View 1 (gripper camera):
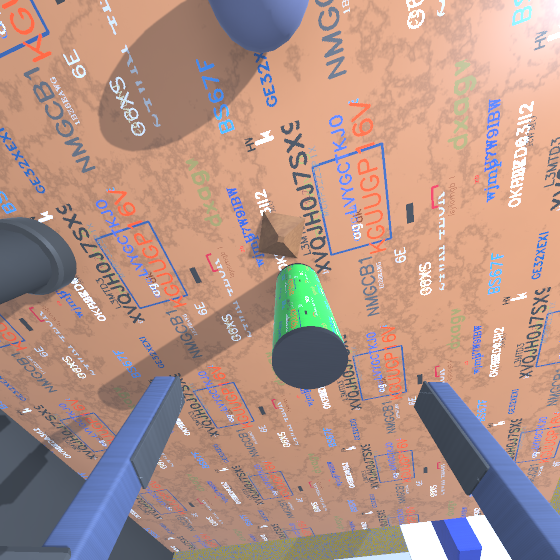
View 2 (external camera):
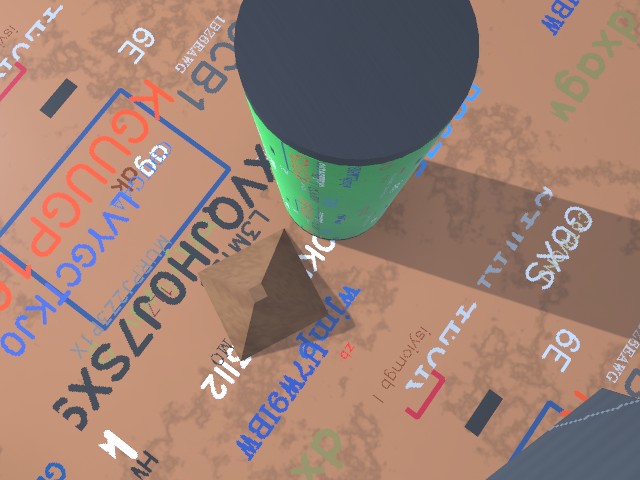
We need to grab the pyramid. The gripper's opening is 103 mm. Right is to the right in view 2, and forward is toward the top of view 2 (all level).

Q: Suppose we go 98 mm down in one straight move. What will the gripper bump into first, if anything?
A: Nothing
